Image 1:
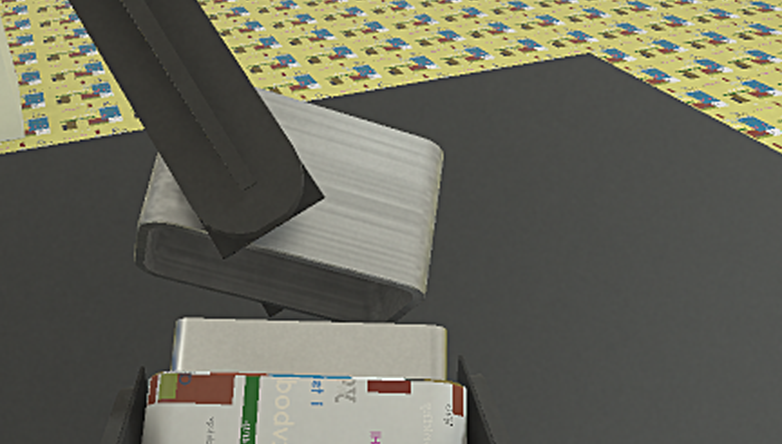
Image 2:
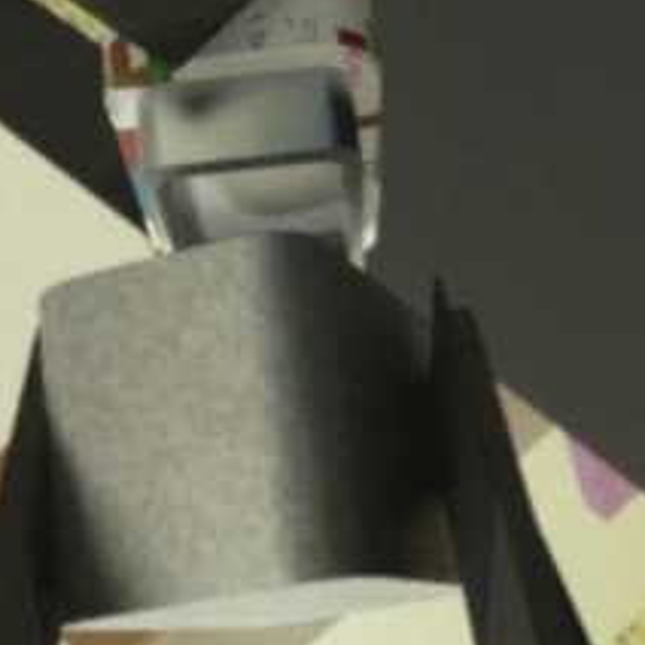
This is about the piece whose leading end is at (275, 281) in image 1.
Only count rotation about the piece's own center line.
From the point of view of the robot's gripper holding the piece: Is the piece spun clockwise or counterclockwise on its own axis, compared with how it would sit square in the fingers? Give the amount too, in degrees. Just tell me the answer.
counterclockwise, 22°
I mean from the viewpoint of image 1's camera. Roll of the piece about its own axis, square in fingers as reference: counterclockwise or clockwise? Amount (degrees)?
clockwise, 22°
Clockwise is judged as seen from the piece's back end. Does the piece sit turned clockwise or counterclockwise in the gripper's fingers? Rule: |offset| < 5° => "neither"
counterclockwise
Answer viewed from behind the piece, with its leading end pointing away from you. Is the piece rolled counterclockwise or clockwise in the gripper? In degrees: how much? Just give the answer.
counterclockwise, 22°
